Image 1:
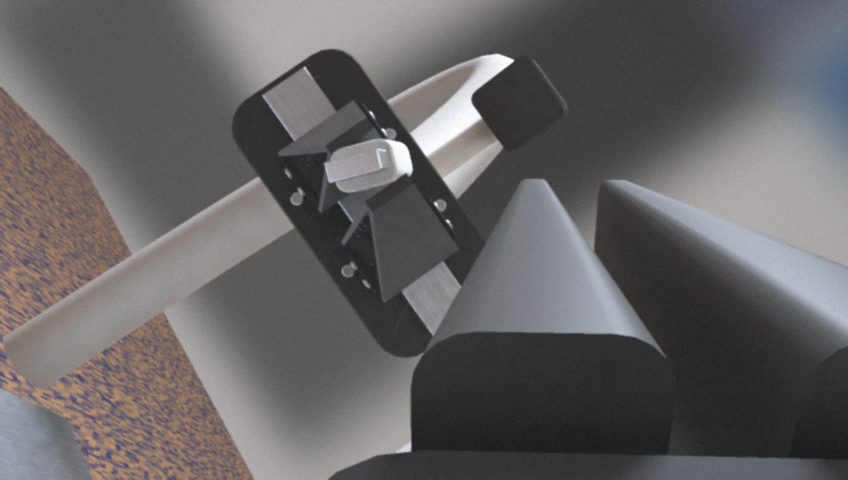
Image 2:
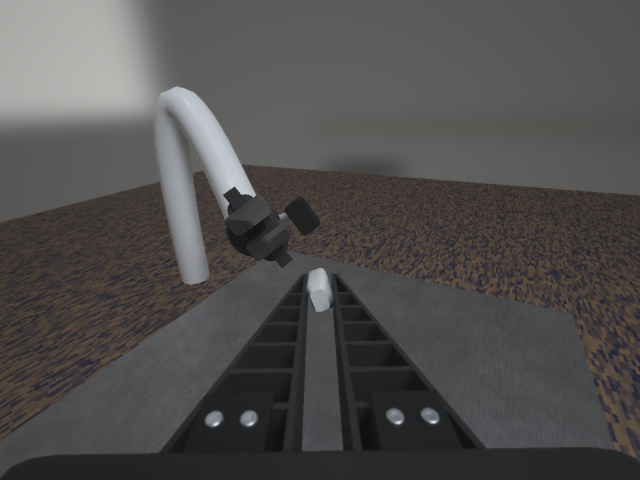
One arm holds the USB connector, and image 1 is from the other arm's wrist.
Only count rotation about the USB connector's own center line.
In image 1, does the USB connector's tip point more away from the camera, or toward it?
toward

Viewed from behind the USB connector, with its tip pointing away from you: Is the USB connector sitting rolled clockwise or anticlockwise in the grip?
anticlockwise

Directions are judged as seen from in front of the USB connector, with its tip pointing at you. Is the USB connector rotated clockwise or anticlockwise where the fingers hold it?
clockwise
